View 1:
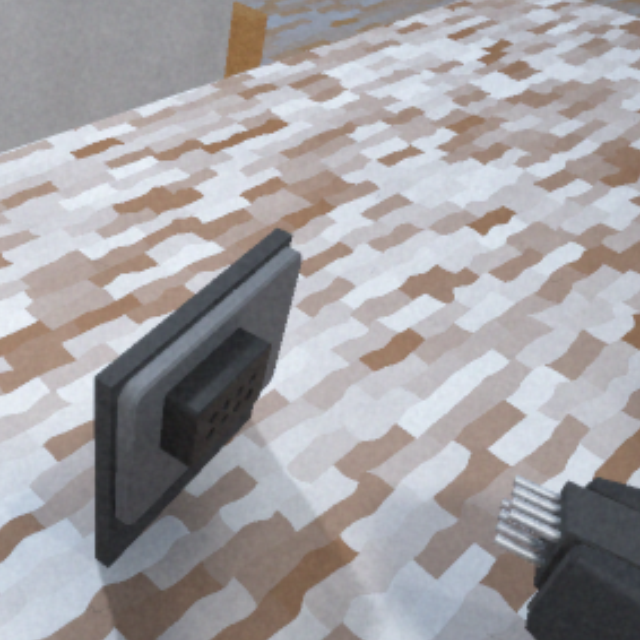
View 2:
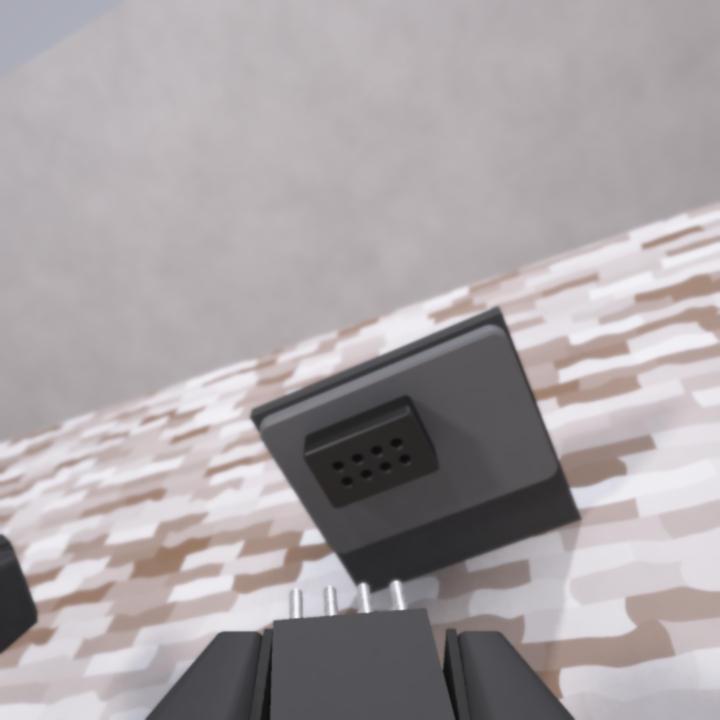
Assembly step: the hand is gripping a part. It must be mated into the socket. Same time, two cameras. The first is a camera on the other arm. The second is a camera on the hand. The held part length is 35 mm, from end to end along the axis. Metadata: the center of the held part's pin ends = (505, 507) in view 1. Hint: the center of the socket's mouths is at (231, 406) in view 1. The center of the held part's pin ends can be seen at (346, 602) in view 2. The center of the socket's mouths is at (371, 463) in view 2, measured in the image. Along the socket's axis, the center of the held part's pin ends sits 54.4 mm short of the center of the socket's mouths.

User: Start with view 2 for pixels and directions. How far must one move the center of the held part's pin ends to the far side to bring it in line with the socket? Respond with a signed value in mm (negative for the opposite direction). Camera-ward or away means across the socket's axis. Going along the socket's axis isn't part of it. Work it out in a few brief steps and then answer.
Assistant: View 2: leading end at (346, 602), socket at (371, 463)
View 1: leading end at (505, 507), socket at (231, 406)
Let g be the gap along the axis, d the offset away from view 2's camera, and s the offset to the right in view 2
s ≈ -5.7 mm
In view 2 it looks 20.8 mm out along the axis: 0.58 g + 0.81 d + 0.03 s = 20.8
In view 1 it looks 48.7 mm out along the axis: 0.96 g + 0.14 d + 0.26 s = 48.7
Solving: g = 54.2 mm, d = -12.9 mm
=> 12.9
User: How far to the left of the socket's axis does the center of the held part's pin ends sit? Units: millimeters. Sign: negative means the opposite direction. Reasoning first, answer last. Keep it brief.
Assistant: Leading end at (346, 602), socket at (371, 463)
Gap along the axis ≈ 54.4 mm
Pushed straight in, it lands at (345, 416)
Its miss has a component of 24.3 px left
Scale that way ≈ 4.27 px/mm
Offset = 24.3 / 4.27 = 5.7 mm
=> 5.7
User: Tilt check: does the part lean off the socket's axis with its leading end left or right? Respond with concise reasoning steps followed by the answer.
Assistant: Leading end at (346, 602)
10 mm back along its center line: (352, 656)
If it were straight, that would be at (346, 658)
The difference has a component of 5.7 px right
At about 7.18 px/mm, that's 5.7 / 7.18 = 0.8 mm
Its back end leans asin(0.8 / 10) = 5° that way, so its leading end points left
=> Left
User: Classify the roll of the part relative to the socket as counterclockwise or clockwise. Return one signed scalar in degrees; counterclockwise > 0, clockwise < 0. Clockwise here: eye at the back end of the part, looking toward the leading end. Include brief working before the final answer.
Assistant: Across its leading end, its midline runs from (291, 606) to (400, 598)
Matched to the socket, that would run from (297, 623) to (396, 581)
So it's rolled about 25° clockwise
=> -25
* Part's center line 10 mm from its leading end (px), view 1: (567, 537)
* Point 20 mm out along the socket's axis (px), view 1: (312, 454)
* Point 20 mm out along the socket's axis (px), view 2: (375, 519)
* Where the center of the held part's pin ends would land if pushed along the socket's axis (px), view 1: (240, 359)
